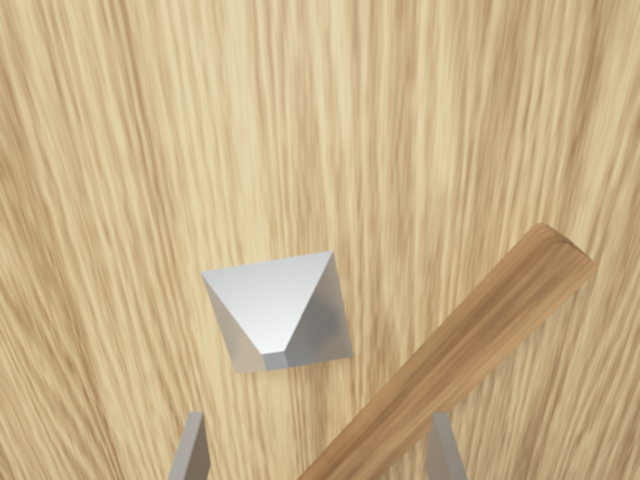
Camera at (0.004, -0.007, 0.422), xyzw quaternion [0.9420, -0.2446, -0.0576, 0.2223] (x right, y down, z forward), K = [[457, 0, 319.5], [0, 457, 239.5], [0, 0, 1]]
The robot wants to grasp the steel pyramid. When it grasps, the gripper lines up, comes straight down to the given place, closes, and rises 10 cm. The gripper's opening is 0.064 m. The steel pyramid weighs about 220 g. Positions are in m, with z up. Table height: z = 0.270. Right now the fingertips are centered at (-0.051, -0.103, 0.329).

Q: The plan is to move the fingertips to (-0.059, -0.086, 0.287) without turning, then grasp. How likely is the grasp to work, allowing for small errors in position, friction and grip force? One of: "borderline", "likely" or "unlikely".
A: unlikely

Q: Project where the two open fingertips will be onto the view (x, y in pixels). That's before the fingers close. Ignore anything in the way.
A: (186, 318) and (363, 319)

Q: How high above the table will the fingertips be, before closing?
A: 0.017 m
